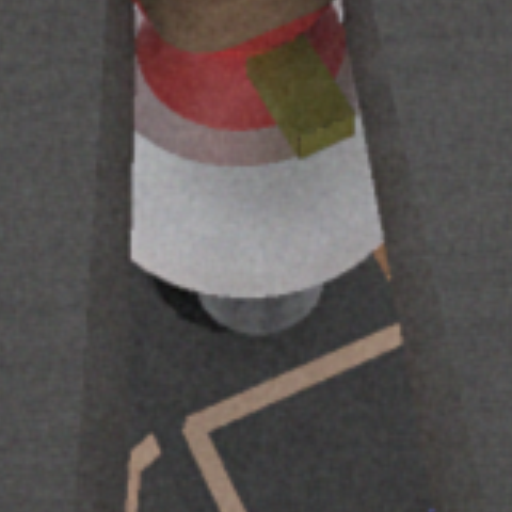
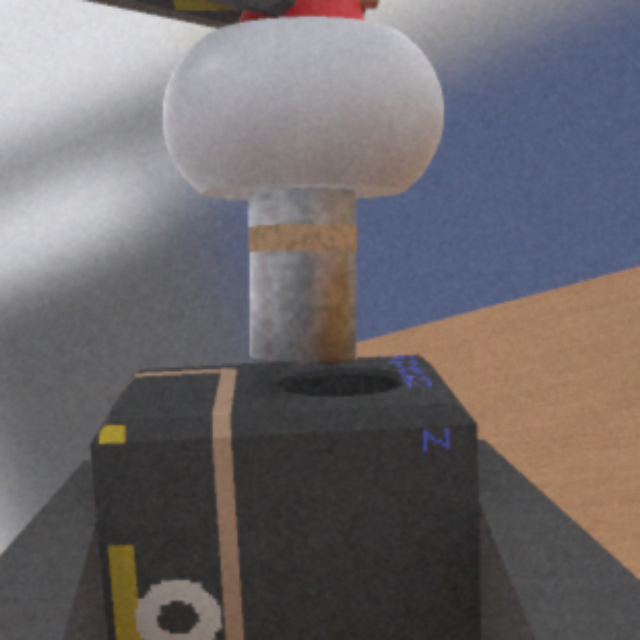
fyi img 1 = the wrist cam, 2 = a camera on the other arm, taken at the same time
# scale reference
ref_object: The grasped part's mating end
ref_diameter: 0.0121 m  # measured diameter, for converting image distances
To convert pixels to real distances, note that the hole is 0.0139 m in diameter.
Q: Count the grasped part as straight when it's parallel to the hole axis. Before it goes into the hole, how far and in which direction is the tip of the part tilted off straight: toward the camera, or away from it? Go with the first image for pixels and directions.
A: 2° away from the camera

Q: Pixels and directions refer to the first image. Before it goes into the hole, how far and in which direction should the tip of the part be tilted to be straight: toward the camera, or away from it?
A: 2° toward the camera

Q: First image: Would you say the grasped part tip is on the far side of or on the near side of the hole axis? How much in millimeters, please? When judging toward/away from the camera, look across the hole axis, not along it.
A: near side, 3 mm

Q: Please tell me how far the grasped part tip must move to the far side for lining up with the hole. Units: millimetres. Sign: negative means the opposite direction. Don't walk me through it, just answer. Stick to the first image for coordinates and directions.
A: 3

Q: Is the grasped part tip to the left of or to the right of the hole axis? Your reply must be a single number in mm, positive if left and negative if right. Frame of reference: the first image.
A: -4

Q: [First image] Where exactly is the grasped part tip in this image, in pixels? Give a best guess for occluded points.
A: (258, 275)

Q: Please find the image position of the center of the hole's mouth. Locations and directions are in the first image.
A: (221, 258)

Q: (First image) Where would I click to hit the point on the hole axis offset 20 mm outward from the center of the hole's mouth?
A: (238, 137)

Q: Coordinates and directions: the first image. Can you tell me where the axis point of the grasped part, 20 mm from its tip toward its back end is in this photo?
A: (249, 153)

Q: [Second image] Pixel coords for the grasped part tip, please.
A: (303, 360)

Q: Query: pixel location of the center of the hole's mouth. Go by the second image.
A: (341, 381)

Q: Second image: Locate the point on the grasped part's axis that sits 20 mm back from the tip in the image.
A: (302, 184)

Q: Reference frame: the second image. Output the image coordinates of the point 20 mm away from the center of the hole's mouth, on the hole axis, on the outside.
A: (334, 207)

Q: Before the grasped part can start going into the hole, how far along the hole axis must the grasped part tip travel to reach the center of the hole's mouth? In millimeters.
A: 3 mm

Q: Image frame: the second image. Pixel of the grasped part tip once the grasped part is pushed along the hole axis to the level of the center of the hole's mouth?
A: (304, 386)

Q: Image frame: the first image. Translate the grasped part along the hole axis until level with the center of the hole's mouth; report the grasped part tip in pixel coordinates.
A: (255, 292)

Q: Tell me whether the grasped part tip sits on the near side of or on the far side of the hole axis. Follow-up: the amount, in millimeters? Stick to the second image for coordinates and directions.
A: near side, 2 mm

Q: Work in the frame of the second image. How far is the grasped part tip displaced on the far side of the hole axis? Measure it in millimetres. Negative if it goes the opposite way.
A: -2

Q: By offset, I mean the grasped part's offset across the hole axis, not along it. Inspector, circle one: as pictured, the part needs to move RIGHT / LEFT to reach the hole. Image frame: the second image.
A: Right

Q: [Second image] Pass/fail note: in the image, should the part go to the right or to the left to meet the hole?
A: To the right
